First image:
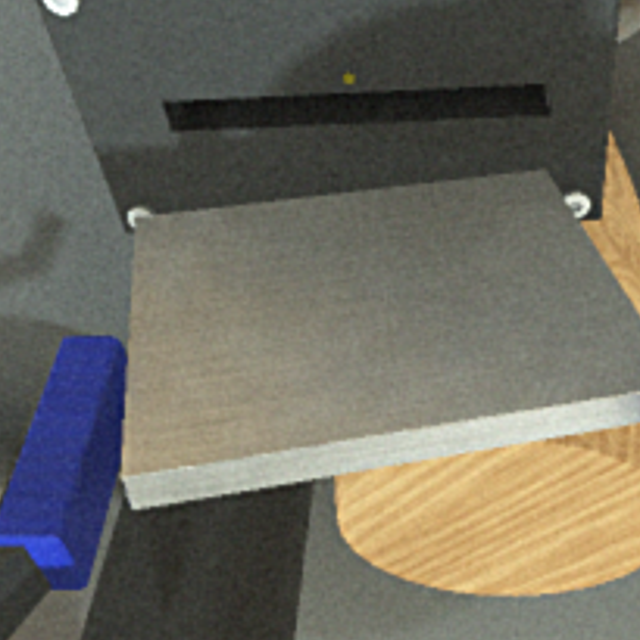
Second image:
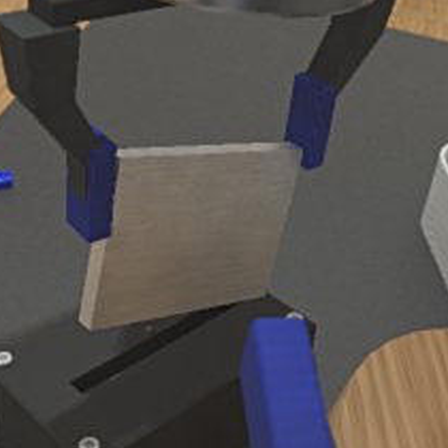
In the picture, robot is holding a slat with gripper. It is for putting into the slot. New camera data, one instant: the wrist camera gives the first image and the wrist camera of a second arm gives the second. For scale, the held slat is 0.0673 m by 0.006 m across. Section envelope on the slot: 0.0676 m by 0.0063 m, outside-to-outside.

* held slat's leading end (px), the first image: (349, 206)
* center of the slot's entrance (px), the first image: (353, 109)
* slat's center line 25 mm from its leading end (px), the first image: (377, 304)
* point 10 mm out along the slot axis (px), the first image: (347, 140)
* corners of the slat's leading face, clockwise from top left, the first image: (135, 216), (545, 168), (541, 197), (143, 247)
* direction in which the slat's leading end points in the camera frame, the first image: [-0.21, -0.61, 0.77]
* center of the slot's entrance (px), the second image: (161, 339)
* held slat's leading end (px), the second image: (178, 308)
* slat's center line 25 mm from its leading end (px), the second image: (196, 233)
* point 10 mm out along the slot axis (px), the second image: (161, 315)
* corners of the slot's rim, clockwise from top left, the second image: (69, 381), (230, 291), (243, 300), (81, 393)
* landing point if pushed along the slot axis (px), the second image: (177, 351)
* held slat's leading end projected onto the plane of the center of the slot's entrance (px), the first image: (359, 146)

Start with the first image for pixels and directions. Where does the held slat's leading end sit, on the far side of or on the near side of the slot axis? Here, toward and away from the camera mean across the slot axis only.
far side

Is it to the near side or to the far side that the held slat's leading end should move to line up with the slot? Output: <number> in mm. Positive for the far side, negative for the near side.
-7.4

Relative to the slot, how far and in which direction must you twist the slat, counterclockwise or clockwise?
Twist it 5° counterclockwise.

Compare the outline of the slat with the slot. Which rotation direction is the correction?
Counterclockwise

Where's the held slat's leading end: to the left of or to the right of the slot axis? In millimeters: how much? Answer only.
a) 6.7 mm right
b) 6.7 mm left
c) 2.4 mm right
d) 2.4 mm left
c

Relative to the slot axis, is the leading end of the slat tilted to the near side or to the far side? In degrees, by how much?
6° to the far side

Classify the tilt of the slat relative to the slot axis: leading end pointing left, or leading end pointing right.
left

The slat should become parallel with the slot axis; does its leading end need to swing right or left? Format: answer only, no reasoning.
right
